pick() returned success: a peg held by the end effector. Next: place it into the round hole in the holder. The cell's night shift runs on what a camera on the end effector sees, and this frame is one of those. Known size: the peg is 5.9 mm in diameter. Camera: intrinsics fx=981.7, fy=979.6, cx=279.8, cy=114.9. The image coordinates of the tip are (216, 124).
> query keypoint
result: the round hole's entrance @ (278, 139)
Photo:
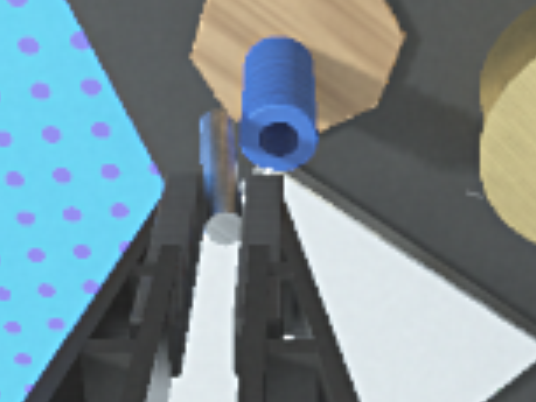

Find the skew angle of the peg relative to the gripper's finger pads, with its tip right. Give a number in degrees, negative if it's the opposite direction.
-6
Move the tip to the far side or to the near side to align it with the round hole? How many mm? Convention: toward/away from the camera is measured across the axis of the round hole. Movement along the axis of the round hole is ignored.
3.0 mm to the far side
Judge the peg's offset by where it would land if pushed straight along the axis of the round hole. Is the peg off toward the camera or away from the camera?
toward the camera
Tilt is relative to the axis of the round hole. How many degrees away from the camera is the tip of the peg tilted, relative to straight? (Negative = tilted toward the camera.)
5°
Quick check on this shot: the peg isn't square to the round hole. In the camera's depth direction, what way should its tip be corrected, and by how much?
Toward the camera, 5°
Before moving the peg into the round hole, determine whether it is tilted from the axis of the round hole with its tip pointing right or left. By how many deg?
5° left
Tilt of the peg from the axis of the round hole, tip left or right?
Left
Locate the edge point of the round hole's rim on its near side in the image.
(280, 122)
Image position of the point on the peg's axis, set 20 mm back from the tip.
(221, 178)
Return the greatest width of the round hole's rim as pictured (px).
41
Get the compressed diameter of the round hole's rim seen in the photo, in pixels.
35
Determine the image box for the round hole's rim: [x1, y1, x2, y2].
[258, 122, 299, 156]
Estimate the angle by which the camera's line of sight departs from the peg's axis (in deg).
27
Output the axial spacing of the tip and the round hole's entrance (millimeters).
0.5
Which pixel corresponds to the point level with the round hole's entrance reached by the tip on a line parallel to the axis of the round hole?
(216, 122)
